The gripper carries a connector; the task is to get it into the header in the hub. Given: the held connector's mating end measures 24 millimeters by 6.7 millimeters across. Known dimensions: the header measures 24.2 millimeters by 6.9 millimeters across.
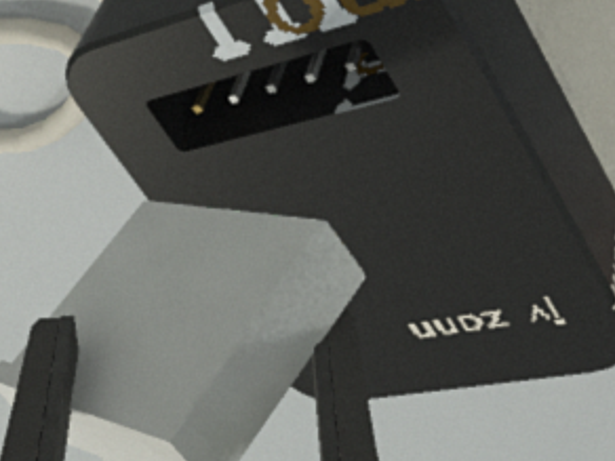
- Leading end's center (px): (247, 234)
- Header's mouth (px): (267, 99)
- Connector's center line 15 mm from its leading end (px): (142, 373)
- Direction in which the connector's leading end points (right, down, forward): [0.58, -0.68, 0.45]
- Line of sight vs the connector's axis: 67 degrees

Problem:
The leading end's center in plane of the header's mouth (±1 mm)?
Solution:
No
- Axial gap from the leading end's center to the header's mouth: 14.7 mm
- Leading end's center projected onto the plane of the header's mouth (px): (289, 120)

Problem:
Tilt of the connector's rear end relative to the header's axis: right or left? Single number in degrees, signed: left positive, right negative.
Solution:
15

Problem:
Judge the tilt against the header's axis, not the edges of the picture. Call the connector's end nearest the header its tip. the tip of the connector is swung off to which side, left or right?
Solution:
right

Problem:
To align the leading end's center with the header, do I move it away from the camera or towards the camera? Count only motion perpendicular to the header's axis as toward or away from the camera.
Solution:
Towards

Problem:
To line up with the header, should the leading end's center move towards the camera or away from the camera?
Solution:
Towards

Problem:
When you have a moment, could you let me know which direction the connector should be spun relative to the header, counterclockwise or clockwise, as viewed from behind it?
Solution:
Clockwise

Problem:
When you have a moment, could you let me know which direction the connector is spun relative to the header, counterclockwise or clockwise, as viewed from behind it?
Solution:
Counterclockwise

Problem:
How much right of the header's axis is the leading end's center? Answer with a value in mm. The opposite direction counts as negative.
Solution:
2.6

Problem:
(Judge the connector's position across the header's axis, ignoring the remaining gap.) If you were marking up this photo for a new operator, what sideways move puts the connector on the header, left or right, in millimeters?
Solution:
Left, 2.6 mm

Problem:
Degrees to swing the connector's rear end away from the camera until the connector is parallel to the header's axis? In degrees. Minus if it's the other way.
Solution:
-17

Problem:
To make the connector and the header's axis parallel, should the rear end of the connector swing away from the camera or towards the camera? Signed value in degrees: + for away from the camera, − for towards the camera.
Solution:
-17
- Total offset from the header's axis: 3.0 mm
